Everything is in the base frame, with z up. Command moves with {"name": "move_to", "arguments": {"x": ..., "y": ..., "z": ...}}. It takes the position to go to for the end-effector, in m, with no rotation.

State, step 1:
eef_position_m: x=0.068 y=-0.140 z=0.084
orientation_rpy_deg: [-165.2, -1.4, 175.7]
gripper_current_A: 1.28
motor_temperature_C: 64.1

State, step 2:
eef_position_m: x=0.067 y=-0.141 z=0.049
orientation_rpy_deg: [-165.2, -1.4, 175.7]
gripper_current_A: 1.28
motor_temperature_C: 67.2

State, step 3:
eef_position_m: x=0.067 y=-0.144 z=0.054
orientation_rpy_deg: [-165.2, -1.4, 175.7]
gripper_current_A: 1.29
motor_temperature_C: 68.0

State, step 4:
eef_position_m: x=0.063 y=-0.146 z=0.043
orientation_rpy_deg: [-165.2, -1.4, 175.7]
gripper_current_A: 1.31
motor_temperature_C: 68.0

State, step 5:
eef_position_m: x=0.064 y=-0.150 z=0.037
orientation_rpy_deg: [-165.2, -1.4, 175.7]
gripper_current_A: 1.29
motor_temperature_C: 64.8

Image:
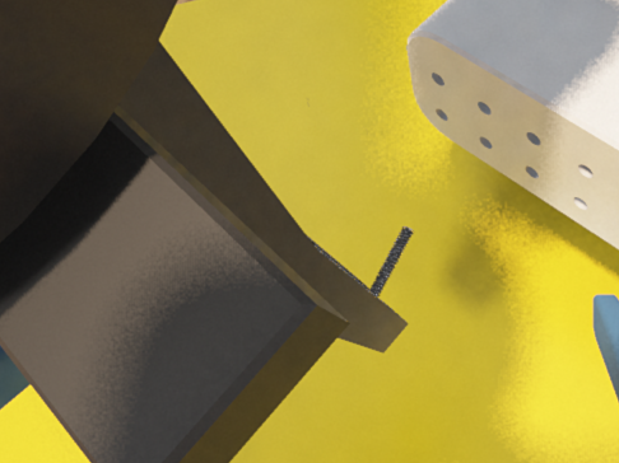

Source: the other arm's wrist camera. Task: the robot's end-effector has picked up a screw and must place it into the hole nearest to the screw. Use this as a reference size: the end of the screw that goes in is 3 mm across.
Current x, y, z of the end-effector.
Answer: x=0.064 y=-0.150 z=0.037

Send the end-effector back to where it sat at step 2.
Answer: {"name": "move_to", "arguments": {"x": 0.067, "y": -0.141, "z": 0.049}}
